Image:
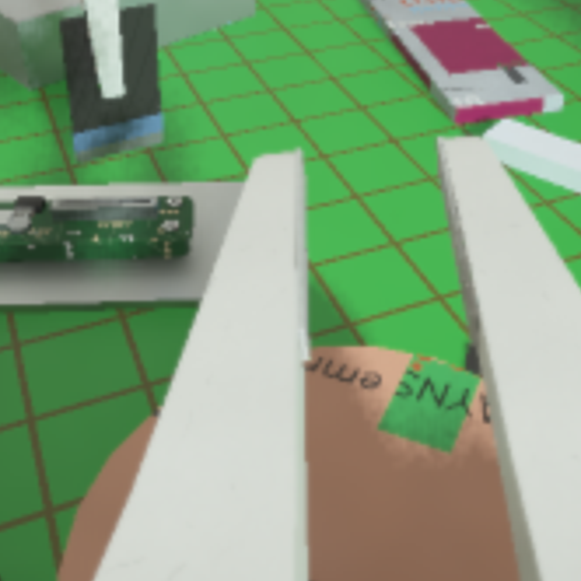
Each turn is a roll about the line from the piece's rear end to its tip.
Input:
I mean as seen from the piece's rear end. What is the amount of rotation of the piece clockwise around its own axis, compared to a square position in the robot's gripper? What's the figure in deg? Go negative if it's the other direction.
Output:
-14.3
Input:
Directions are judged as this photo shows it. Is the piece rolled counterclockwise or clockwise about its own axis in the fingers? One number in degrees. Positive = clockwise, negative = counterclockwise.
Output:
-14.3
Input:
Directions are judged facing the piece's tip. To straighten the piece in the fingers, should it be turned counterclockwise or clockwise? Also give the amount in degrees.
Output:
14.3° counterclockwise
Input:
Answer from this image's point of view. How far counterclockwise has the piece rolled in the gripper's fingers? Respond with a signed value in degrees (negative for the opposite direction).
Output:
14.3
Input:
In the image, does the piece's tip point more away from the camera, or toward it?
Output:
away
